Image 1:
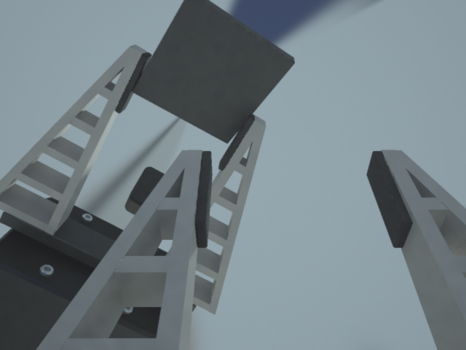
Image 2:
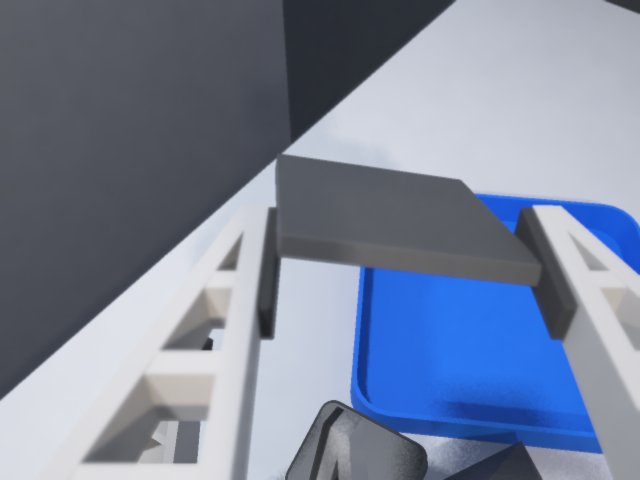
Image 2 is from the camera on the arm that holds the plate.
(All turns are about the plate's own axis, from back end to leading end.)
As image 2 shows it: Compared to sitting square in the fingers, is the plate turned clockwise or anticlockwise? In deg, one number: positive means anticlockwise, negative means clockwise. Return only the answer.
-10
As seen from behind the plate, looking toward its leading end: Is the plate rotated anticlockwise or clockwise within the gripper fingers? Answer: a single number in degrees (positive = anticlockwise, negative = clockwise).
-10
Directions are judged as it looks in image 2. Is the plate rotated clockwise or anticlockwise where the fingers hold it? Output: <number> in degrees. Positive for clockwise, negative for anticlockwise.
10
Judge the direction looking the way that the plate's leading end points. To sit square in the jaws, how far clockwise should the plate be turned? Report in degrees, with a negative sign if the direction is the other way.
-10
